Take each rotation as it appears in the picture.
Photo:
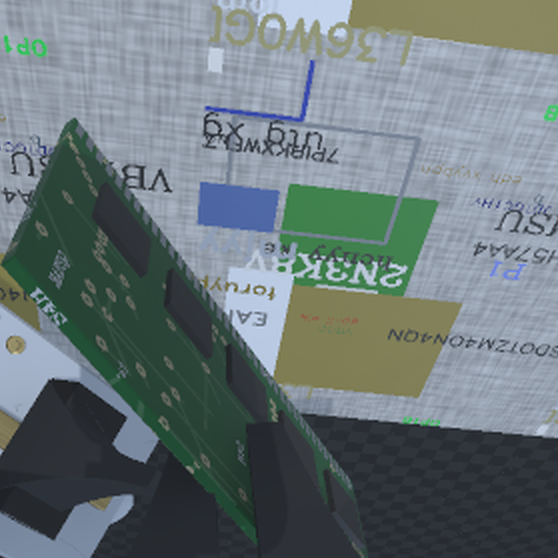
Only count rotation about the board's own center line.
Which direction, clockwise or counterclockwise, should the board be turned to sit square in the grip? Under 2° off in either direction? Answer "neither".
clockwise

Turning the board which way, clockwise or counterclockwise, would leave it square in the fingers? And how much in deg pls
clockwise, 30°
